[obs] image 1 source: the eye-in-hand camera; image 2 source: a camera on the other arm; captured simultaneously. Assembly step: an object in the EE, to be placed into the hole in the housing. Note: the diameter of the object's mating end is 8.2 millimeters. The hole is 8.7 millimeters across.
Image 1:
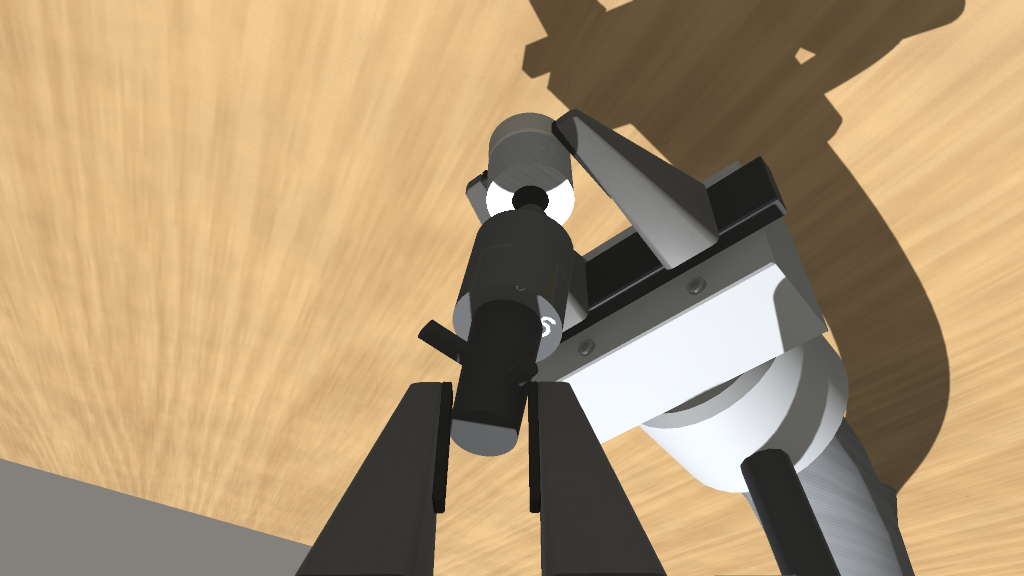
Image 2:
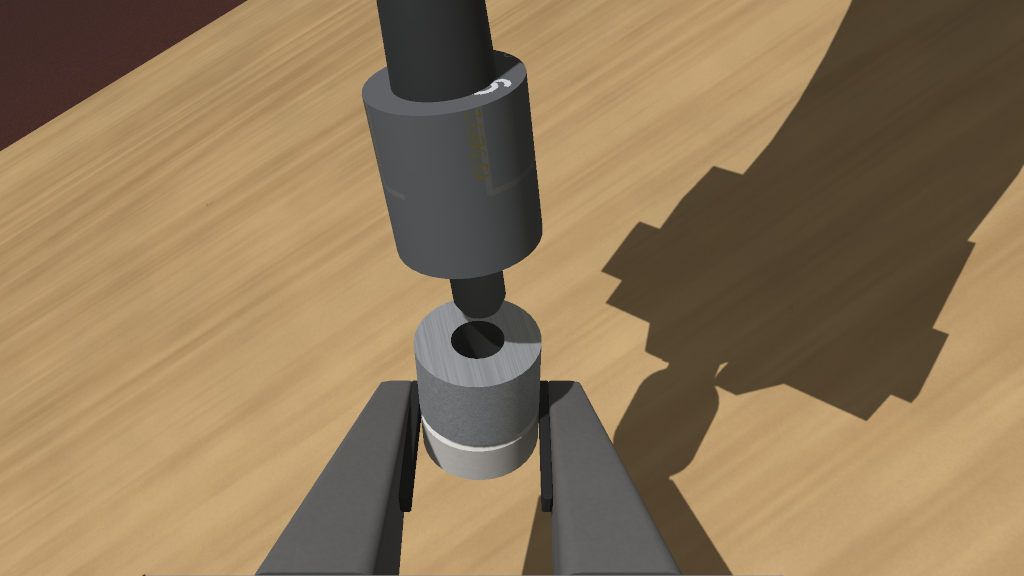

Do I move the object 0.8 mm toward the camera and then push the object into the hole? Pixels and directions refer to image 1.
Not yet. That move goes the wrong way. Tilt the object's rear end 8° right, pivoting on its tip. Shift the object 0.8 mm away from the camera. Then push it straight in.

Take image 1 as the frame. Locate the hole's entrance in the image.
(530, 201)

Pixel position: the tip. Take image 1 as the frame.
(532, 215)

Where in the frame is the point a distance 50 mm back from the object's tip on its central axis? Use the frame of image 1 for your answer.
(496, 373)

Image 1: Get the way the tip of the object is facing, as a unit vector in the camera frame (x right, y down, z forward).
[0.15, -0.64, 0.75]

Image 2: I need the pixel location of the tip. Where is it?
(481, 306)

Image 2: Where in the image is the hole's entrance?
(477, 339)

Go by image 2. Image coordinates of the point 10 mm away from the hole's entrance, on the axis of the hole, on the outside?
(476, 292)

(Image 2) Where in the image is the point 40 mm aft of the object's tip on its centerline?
(440, 59)

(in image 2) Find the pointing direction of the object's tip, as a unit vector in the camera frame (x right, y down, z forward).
[0.11, 0.80, 0.59]

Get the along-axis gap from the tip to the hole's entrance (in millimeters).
6.8 mm

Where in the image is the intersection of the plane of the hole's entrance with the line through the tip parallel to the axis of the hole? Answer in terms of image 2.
(482, 337)

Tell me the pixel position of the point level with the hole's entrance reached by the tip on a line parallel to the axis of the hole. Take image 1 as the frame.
(531, 198)

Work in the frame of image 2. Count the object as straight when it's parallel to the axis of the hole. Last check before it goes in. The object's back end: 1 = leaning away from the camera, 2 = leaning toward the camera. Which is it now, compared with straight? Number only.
1
